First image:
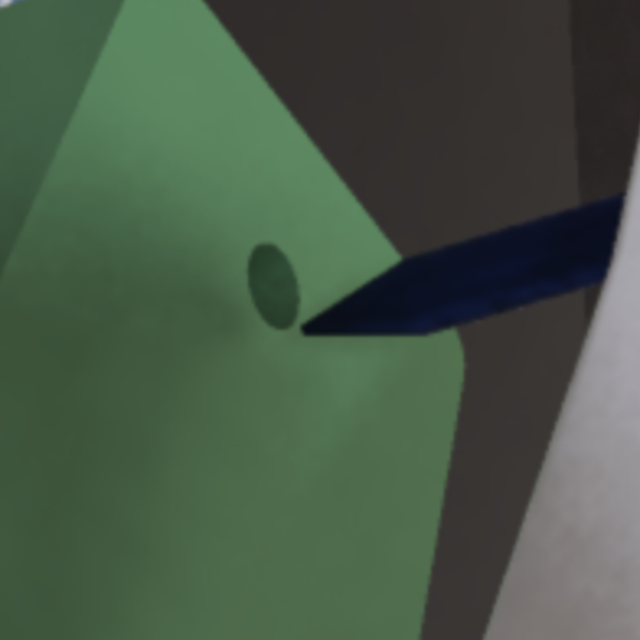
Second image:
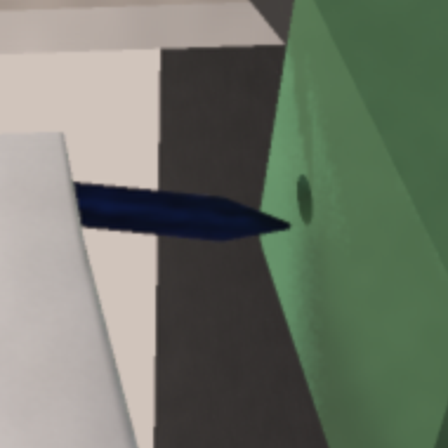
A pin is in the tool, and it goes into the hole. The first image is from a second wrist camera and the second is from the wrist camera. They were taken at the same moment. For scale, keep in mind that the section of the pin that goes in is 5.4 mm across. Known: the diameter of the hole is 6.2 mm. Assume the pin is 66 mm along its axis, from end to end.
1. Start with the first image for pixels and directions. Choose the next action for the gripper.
Swing the pin's tail end 8° to the near side, pivoting on its tip. Shift the pin 3.4 mm toward the top of the picture and 3.1 mm to the far side. Then slide it straight in.
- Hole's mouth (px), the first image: (274, 286)
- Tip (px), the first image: (303, 330)
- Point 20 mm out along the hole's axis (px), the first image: (536, 214)
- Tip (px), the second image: (289, 226)
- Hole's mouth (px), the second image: (304, 199)
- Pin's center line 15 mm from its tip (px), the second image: (165, 213)
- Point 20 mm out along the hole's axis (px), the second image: (143, 205)
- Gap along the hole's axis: 3.1 mm
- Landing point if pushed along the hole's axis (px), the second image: (315, 225)
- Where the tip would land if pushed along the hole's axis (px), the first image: (262, 341)
